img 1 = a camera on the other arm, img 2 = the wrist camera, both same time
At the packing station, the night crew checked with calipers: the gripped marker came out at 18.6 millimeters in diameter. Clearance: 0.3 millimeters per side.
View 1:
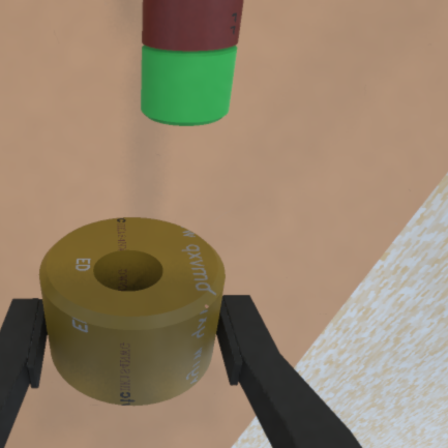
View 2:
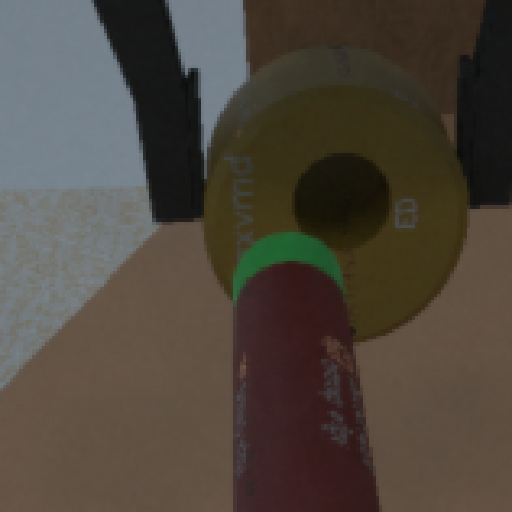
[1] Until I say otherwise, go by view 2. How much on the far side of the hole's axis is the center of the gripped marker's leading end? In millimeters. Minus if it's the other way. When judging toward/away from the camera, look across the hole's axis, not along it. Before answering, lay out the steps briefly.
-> View 2: leading end at [287, 283], hole at [341, 202]
View 1: leading end at [183, 113], hole at [128, 269]
Let g be the gap along the axis, d the offset away from view 2's camera, and s the offset to the right in view 2
s ≈ -11.6 mm
In view 2 it looks 10.9 mm out along the axis: 0.33 g + 0.94 d + 0.06 s = 10.9
In view 1 it looks 33.5 mm out along the axis: 0.81 g + 0.58 d - 0.09 s = 33.5
Solving: g = 41.7 mm, d = -2.3 mm
=> -2.3
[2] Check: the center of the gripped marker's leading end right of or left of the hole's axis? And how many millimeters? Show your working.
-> Leading end at [287, 283], hole at [341, 202]
Gap along the axis ≈ 42.2 mm
Pushed straight in, it lands at [280, 198]
Its miss has a component of 60.1 px left
Scale that way ≈ 5.16 px/mm
Offset = 60.1 / 5.16 = 11.6 mm
=> Left, 11.6 mm
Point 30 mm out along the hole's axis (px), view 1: [128, 165]
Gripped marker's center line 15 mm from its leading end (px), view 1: [189, 34]
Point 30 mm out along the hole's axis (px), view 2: [352, 260]
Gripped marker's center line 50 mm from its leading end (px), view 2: [298, 422]
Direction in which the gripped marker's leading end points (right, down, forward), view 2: [0.00, -0.58, 0.81]
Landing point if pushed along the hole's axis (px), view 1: [171, 271]
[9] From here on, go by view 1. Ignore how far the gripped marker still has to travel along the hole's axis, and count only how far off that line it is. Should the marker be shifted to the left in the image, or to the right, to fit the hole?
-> It should be shifted to the left.
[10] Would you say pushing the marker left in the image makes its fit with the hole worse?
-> No
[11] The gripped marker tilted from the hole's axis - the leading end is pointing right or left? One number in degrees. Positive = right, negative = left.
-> 0
